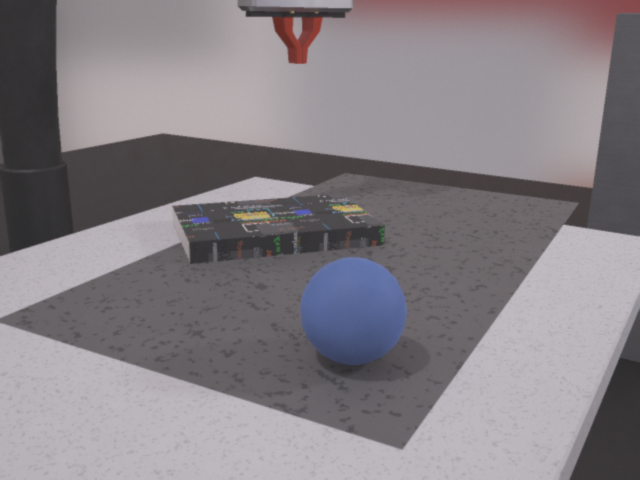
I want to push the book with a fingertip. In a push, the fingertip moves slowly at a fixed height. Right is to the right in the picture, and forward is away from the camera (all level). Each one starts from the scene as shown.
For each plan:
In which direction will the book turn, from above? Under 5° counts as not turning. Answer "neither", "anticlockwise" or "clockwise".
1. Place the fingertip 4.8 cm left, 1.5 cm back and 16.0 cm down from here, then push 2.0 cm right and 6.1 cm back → neither
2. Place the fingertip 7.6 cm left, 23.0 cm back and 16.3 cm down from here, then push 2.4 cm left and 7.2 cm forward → clockwise
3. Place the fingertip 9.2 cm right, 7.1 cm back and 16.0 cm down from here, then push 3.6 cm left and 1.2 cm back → neither
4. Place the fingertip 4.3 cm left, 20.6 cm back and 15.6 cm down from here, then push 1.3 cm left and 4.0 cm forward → clockwise
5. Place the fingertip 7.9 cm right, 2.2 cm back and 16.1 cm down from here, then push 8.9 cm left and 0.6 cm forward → anticlockwise
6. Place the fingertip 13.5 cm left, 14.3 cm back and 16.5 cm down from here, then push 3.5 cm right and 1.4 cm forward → neither
